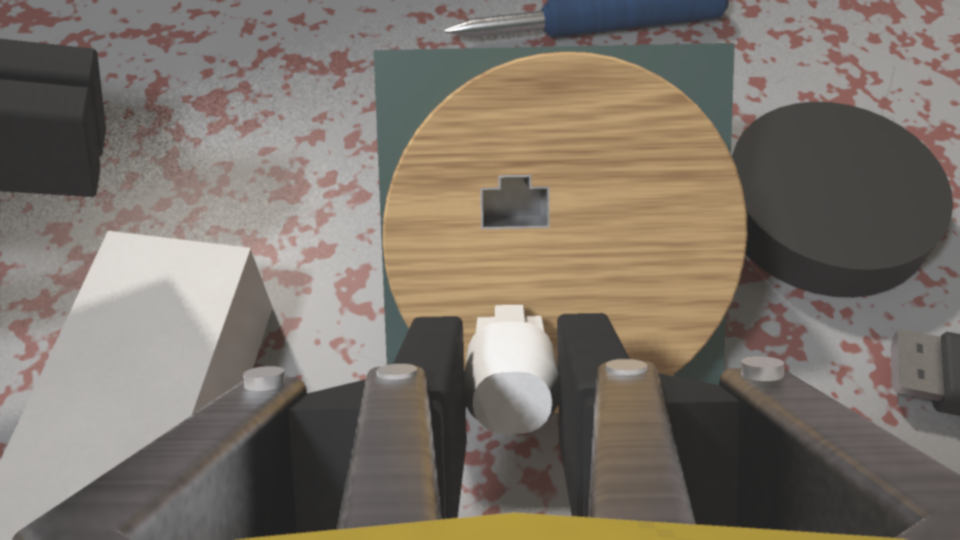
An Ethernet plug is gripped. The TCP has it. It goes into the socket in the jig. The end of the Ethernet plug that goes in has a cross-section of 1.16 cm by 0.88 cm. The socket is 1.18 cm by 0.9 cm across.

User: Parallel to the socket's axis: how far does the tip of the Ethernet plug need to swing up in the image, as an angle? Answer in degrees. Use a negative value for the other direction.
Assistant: 1
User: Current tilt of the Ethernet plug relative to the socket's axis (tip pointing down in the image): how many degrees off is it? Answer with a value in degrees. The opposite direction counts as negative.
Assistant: 1
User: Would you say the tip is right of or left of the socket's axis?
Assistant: left
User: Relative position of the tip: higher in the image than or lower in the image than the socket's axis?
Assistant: lower
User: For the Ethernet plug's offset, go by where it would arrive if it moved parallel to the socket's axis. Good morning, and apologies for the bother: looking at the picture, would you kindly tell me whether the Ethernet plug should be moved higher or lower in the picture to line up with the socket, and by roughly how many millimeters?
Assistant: Higher, by 23.0 mm
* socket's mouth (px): [515, 207]
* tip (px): [509, 334]
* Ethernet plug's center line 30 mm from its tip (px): [511, 382]
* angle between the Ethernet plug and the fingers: 0°
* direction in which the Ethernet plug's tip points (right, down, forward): [0.02, -0.17, 0.99]
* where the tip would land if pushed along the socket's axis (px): [508, 330]
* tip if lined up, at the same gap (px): [516, 209]
